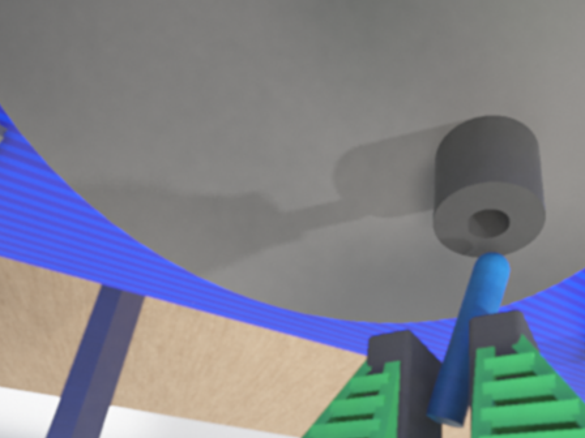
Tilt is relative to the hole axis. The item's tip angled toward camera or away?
toward
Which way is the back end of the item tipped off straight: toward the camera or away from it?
The back end is tipped away from the camera.
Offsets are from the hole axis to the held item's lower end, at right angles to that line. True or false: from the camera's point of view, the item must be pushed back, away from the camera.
False
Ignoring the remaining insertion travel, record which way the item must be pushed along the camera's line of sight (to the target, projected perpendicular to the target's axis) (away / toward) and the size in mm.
Toward, 4.8 mm
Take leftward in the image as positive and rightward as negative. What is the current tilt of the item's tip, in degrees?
-16.9°
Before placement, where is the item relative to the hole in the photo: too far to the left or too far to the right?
It's too far to the right.
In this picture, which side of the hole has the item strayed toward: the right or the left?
It has strayed toward the right.
